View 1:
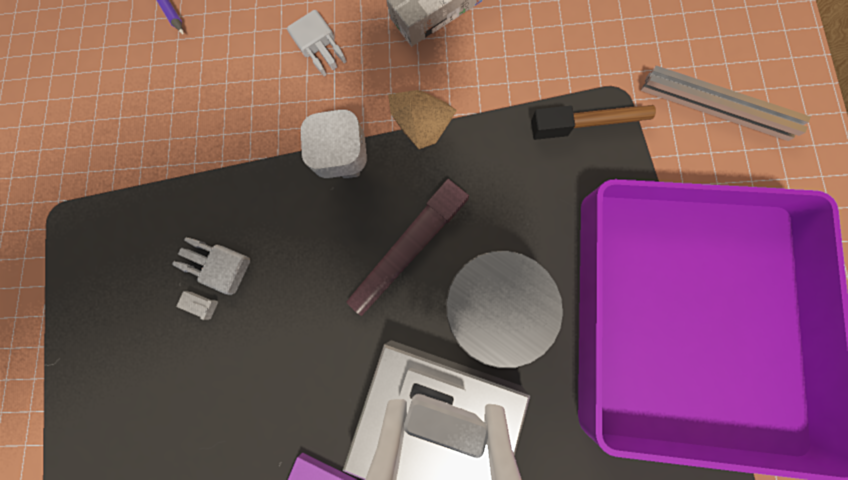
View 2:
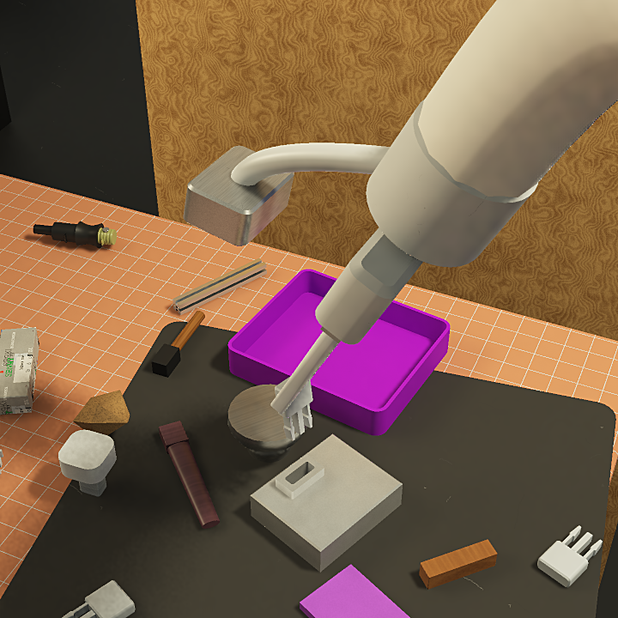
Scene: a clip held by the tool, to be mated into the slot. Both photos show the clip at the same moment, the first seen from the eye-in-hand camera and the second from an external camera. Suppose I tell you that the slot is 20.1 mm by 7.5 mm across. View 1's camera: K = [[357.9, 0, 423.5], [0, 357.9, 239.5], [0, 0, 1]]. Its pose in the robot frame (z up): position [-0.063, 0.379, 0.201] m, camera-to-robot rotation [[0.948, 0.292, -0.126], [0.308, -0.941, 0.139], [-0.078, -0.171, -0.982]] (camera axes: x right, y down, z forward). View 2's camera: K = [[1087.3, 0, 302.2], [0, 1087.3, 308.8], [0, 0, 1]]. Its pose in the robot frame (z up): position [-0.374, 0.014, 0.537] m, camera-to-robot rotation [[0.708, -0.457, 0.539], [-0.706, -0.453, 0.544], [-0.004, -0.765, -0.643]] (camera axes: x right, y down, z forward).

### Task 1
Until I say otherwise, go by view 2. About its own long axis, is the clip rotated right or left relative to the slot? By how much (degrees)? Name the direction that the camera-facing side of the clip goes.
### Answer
right, 1°
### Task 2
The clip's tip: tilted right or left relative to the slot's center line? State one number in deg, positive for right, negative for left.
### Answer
6
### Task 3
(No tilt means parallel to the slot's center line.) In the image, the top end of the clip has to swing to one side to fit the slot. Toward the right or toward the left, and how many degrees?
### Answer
Toward the right, 6°
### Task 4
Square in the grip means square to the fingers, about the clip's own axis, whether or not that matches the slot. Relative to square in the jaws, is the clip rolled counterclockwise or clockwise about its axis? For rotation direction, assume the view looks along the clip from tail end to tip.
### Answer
clockwise
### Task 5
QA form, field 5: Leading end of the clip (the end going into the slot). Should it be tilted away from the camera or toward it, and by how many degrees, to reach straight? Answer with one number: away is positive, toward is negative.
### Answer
8°
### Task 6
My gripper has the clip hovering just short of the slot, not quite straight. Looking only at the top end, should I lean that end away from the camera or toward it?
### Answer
Toward the camera.
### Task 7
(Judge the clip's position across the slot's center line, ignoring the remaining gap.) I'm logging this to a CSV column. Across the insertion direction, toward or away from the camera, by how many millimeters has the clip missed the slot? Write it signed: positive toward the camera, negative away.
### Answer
-6
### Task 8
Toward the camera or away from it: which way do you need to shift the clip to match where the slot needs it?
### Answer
Toward
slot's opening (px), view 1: (431, 397)
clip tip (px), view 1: (440, 410)
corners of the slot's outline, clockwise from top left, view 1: (413, 381), (455, 396), (450, 413), (408, 398)
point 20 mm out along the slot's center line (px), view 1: (428, 410)
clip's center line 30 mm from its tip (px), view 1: (445, 424)
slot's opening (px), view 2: (299, 472)
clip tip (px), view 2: (299, 431)
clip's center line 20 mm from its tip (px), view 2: (295, 405)
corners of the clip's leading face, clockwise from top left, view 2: (285, 436), (305, 422), (312, 426), (292, 440)
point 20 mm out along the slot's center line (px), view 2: (299, 450)
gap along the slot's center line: 30 mm
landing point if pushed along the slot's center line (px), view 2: (299, 465)
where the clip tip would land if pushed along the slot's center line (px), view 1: (443, 390)
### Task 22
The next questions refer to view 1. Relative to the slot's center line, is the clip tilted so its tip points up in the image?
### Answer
no
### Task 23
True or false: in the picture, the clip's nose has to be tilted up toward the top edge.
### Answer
True
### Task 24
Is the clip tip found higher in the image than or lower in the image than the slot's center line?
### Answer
higher
